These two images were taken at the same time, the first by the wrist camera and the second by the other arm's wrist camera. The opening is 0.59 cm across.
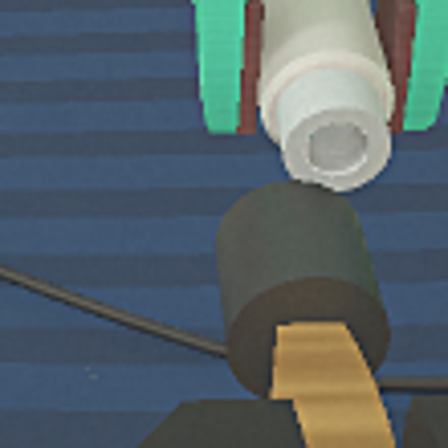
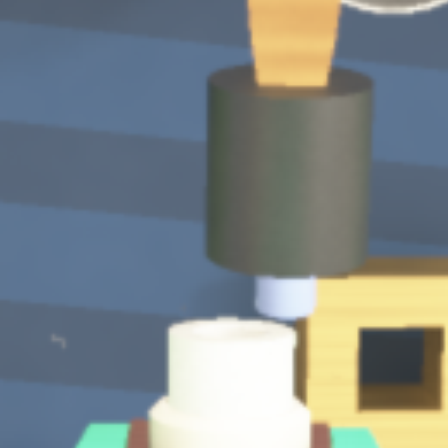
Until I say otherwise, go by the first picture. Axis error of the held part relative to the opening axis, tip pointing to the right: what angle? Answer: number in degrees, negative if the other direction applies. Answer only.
-2

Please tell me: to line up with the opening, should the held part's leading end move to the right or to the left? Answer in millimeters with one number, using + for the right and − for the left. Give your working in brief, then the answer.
Tip at (282, 214), opening at (337, 150)
Gap along the axis ≈ 0.6 mm
Pushed straight in, it lands at (282, 210)
Its miss has a component of 64.6 px to the left
Scale that way ≈ 10.3 px/mm
Offset = 64.6 / 10.3 = 6.3 mm
Final answer: 6.3

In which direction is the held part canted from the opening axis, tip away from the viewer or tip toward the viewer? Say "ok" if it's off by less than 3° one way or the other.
away

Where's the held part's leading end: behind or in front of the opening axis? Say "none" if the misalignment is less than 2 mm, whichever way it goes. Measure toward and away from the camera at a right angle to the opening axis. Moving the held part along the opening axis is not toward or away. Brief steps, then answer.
The first picture: tip at (282, 214), opening at (337, 150)
The second picture: tip at (285, 308), opening at (231, 330)
Let g be the gap along the axis, d the offset away from the first picture's camera, and s the offset to the right in the first picture
s ≈ -6.3 mm
In the first picture it looks 5.0 mm out along the axis: 0.65 g + 0.76 d + 0.03 s = 5.0
In the second picture it looks 2.0 mm out along the axis: 0.98 g + 0.18 d - 0.04 s = 2.0
Solving: g = 0.6 mm, d = 6.3 mm
Final answer: behind
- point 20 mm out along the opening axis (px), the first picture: (368, 301)
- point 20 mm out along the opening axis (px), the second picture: (235, 91)
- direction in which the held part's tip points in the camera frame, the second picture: [-0.03, 0.97, 0.23]
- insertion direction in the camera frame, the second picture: [-0.02, 1.00, 0.07]
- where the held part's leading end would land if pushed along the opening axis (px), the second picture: (284, 315)

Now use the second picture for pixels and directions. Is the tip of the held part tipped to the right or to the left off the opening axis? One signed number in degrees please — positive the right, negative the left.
0
